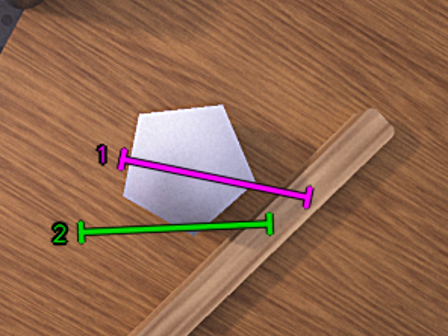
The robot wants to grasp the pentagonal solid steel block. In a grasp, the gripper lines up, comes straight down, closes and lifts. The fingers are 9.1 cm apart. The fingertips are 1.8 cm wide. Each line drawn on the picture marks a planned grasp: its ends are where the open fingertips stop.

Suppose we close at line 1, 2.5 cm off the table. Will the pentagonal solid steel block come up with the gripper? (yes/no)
yes
